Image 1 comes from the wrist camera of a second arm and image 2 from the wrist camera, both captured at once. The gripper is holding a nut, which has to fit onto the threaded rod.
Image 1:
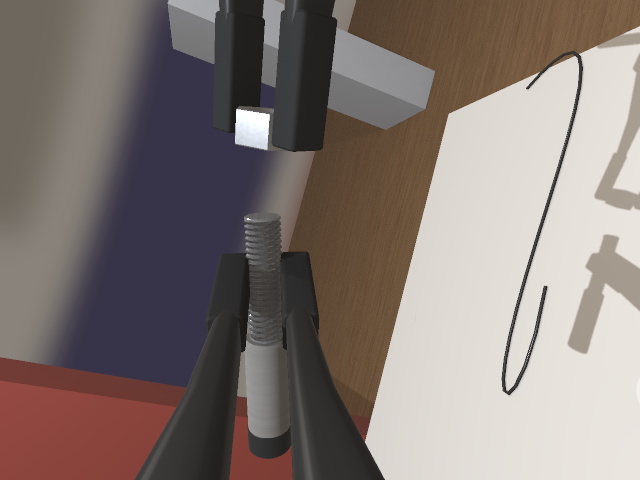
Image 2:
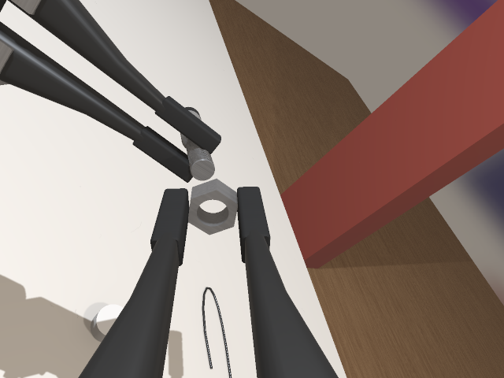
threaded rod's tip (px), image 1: (262, 216)
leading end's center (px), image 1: (267, 144)
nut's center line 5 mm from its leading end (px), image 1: (269, 125)
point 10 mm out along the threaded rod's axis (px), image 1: (261, 177)
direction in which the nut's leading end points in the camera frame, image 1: [-0.11, 0.93, 0.36]
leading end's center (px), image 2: (213, 200)
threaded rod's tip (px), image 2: (203, 170)
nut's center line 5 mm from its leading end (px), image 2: (213, 207)
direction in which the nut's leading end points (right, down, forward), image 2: [-0.09, -0.49, 0.87]
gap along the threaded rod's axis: 18.1 mm
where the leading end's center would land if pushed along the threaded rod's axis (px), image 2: (206, 177)
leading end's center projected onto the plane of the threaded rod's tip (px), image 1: (269, 213)

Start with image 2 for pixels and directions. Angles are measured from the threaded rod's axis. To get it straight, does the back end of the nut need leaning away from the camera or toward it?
Away from the camera

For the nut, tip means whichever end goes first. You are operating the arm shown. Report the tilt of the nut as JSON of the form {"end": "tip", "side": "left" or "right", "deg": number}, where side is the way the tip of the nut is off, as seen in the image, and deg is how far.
{"end": "tip", "side": "right", "deg": 9}

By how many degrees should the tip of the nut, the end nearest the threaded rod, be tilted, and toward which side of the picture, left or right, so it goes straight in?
9° to the left

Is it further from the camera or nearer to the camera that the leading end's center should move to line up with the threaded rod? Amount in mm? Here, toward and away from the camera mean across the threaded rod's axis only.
nearer, 3.7 mm

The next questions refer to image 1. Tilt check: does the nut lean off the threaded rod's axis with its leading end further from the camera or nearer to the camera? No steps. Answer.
further

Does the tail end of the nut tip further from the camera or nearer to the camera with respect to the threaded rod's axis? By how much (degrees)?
nearer, 7 degrees
